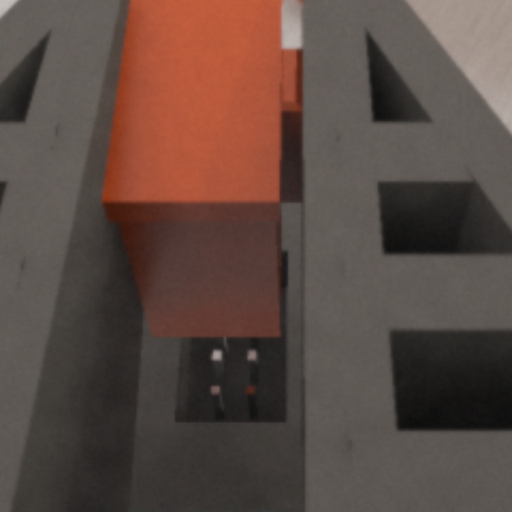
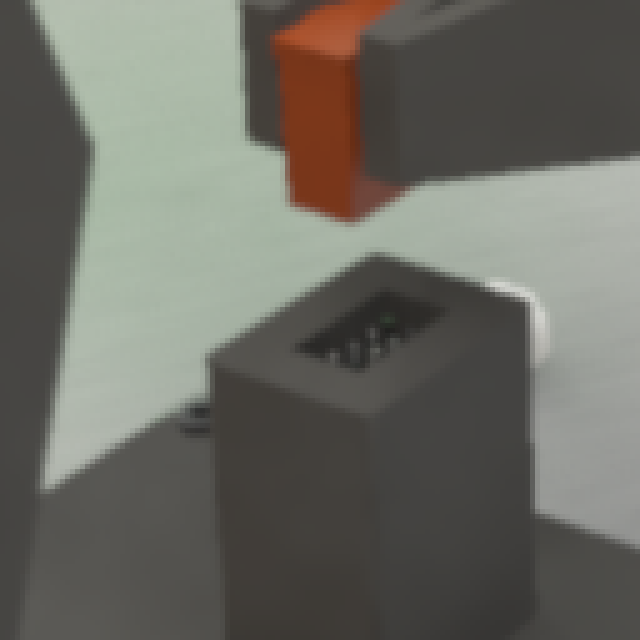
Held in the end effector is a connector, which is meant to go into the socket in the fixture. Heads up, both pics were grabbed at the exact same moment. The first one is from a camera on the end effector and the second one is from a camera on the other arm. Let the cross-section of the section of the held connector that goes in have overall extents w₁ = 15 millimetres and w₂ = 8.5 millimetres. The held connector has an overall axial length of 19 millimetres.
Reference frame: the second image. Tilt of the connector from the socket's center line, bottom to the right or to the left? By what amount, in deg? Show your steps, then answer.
Bottom at [367, 189]
10 mm back along its center line: [363, 101]
If it were straight, that would be at [363, 101]
The difference has a component of 0.1 px to the right
At about 10.0 px/mm, that's 0.1 / 10.0 = 0.0 mm
Its tail end leans asin(0.0 / 10) = 0° that way
So: 0 degrees
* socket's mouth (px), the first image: [234, 331]
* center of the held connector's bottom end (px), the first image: [221, 239]
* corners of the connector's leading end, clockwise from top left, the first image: [170, 152], [282, 152], [280, 338], [152, 338]
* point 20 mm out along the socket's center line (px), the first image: [218, 209]
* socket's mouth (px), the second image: [372, 329]
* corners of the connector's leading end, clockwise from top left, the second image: [287, 207], [380, 154], [445, 173], [353, 227]
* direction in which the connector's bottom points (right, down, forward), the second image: [-0.05, 0.91, 0.40]
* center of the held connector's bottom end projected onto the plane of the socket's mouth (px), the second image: [373, 328]
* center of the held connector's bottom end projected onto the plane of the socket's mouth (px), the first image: [234, 333]
